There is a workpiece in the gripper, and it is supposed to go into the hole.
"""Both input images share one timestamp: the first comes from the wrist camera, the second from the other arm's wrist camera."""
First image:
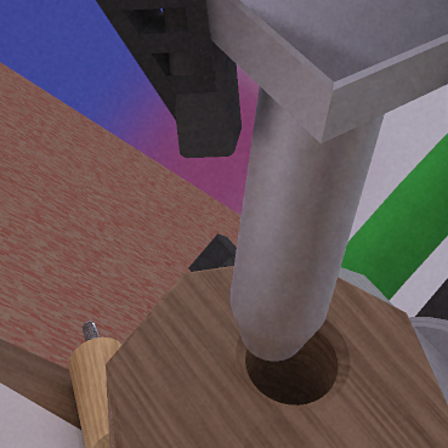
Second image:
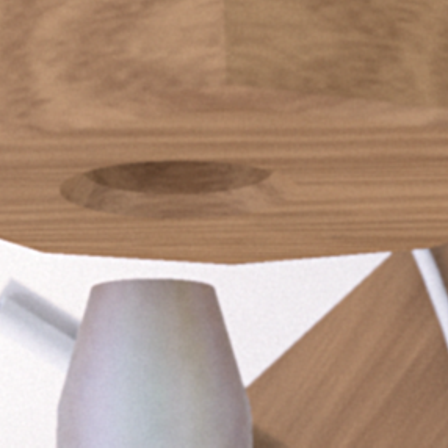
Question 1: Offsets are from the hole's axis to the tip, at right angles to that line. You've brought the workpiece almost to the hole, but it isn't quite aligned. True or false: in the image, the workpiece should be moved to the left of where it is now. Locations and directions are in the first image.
False
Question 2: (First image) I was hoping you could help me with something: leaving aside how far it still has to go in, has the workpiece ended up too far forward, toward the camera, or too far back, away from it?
forward
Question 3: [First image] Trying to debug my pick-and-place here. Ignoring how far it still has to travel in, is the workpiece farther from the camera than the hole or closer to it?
Closer
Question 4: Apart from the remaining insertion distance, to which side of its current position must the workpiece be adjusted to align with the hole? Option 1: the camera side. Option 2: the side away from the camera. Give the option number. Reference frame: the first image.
2
